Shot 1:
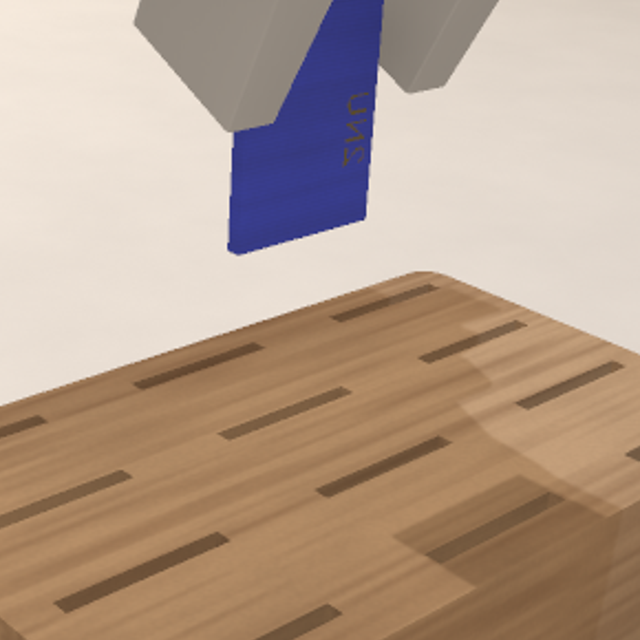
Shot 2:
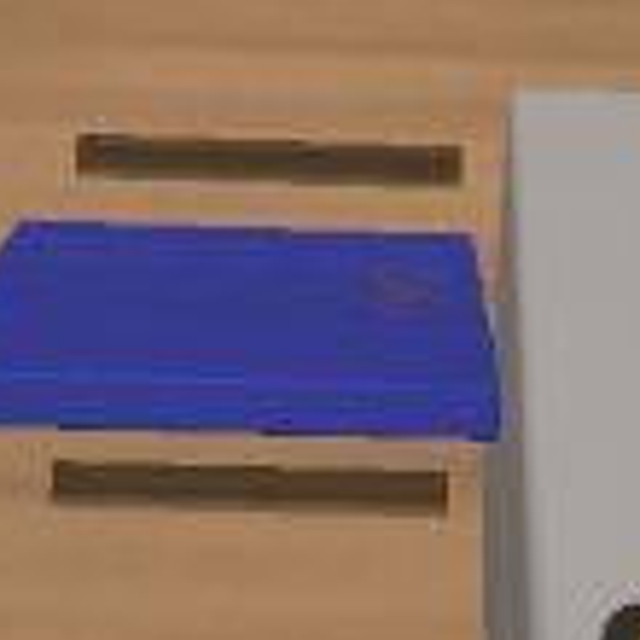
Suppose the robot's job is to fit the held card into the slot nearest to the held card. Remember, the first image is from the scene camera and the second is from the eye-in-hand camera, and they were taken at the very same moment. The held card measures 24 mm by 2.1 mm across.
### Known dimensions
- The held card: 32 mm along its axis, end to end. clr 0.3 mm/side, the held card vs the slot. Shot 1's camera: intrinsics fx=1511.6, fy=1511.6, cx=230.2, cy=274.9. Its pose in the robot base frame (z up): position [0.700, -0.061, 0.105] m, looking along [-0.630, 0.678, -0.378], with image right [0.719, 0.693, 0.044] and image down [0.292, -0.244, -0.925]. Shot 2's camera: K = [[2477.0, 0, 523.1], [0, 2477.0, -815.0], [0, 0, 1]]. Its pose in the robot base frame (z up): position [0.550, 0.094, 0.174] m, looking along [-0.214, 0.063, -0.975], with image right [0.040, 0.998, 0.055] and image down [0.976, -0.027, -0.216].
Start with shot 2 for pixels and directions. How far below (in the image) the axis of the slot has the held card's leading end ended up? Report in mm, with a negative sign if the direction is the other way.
0.0
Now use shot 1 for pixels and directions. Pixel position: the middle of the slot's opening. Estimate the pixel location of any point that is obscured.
[287, 412]
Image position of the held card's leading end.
[298, 235]
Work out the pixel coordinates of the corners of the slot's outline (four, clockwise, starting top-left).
[216, 433], [341, 386], [354, 392], [229, 440]
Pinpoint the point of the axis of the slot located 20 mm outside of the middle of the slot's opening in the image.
[295, 282]
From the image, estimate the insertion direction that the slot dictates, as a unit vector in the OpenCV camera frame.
[-0.04, 0.92, 0.38]
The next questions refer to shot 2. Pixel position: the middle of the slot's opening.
[269, 161]
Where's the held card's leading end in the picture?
[246, 247]
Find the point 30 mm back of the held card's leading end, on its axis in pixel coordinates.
[208, 393]
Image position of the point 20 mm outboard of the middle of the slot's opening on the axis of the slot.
[253, 222]
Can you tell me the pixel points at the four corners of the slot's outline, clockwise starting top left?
[77, 133], [462, 146], [461, 190], [74, 177]
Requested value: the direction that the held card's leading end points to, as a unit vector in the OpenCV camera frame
[-0.06, 0.22, 0.97]
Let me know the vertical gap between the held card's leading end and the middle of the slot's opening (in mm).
27.0 mm
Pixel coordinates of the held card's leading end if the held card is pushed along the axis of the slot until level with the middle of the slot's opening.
[269, 162]
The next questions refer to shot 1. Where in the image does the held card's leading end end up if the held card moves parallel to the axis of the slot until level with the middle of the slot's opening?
[287, 412]
